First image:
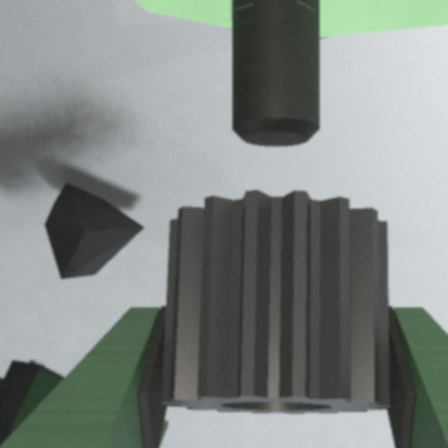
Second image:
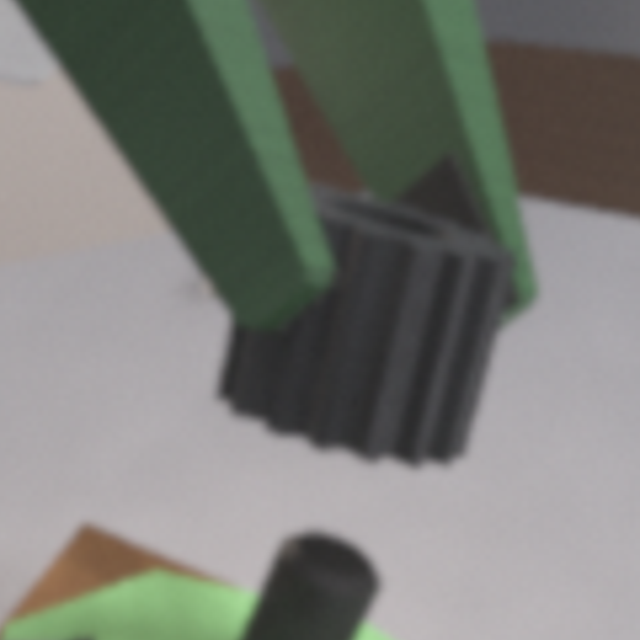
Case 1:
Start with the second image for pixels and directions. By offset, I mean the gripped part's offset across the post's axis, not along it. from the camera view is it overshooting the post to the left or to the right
to the left
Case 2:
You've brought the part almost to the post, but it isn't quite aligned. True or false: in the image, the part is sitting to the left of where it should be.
True
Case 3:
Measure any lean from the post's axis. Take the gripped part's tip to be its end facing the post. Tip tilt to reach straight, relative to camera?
7° away from the camera.
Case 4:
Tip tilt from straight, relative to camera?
7° toward the camera.
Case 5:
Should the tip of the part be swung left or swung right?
It should be swung left.
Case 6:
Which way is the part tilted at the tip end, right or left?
Right
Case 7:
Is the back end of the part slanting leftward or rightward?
It slants leftward.
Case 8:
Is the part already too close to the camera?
No
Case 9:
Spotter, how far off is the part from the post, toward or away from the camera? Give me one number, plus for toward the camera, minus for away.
-4.7 mm
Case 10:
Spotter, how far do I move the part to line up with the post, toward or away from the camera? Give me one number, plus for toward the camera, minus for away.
+4.7 mm
